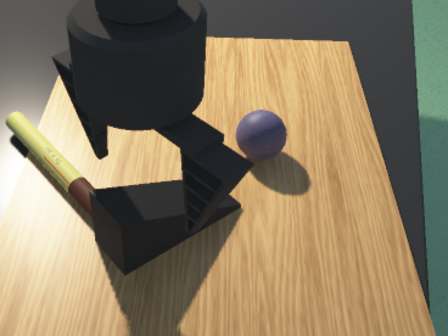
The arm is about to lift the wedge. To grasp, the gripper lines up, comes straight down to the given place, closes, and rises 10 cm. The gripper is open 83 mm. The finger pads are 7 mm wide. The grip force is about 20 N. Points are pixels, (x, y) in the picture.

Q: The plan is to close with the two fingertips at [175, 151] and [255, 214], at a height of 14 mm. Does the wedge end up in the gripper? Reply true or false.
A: false
